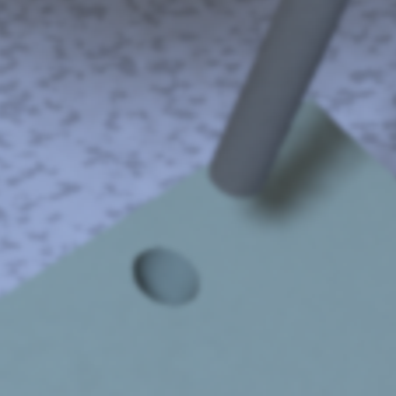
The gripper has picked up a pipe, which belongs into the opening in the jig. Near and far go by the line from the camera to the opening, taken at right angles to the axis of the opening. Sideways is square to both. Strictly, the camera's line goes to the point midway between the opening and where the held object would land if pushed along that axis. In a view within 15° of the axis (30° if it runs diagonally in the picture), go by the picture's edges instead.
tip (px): [236, 175]
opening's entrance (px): [166, 276]
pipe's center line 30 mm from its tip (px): [305, 21]
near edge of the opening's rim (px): [152, 300]
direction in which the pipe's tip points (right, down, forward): [-0.21, 0.58, 0.79]
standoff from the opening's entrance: 27 mm
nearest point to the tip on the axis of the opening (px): [232, 157]
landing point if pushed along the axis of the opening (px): [169, 293]
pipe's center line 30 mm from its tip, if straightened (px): [321, 24]

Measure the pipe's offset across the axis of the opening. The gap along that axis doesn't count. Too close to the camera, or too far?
Too close.

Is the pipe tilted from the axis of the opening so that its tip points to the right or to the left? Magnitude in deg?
right, 4°

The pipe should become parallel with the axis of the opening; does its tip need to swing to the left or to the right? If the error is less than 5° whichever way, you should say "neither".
neither
